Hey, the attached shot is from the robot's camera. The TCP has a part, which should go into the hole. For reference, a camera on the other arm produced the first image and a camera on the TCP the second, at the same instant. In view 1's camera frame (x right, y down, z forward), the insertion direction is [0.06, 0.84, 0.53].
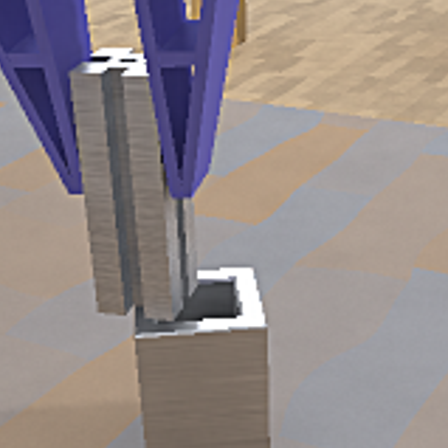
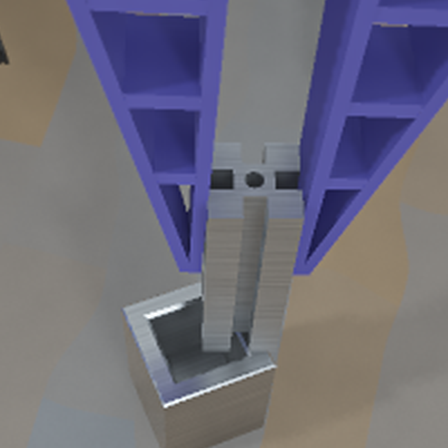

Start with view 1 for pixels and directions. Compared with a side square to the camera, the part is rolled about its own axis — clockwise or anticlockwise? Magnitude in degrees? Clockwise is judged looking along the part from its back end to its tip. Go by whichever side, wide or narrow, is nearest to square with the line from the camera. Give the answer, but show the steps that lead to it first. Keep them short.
Across its tip, its midline runs from [112, 294] to [186, 302]
Square to the camera, that would run from [110, 301] to [188, 294]
So it's rolled about 23° clockwise
Final answer: clockwise, 23 degrees

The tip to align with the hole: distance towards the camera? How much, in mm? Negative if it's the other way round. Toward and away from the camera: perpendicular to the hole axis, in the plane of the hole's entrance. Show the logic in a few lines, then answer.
View 1: tip at [149, 298], hole at [196, 299]
View 2: tip at [238, 318], hole at [197, 335]
Let g be the gap along the axis, d the offset away from view 1's camera, and s the offset to the right in view 1
s ≈ -9.0 mm
In view 1 it looks 0.8 mm out along the axis: 0.88 g + 0.47 d + 0.01 s = 0.8
In view 2 it looks 3.9 mm out along the axis: 0.47 g - 0.81 d - 0.35 s = 3.9
Solving: g = 1.1 mm, d = -0.3 mm
Final answer: -0.3

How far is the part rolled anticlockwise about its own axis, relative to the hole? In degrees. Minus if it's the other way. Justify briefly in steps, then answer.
Across its tip, its midline runs from [112, 294] to [186, 302]
Matched to the hole, that would run from [110, 301] to [188, 295]
So it's rolled about 22° clockwise
Final answer: -22

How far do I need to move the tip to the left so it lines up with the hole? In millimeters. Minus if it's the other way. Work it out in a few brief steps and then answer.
Tip at [149, 298], hole at [196, 299]
Gap along the axis ≈ 1.1 mm
Pushed straight in, it lands at [149, 303]
Its miss has a component of 47.1 px to the left
Scale that way ≈ 5.21 px/mm
Offset = 47.1 / 5.21 = 9.0 mm
Final answer: -9.0
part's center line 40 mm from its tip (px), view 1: [130, 91]
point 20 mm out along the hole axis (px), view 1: [190, 202]
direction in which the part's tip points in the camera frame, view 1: [0.06, 0.84, 0.53]
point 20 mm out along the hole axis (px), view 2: [199, 284]
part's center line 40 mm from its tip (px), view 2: [252, 199]
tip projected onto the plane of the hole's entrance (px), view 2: [238, 320]
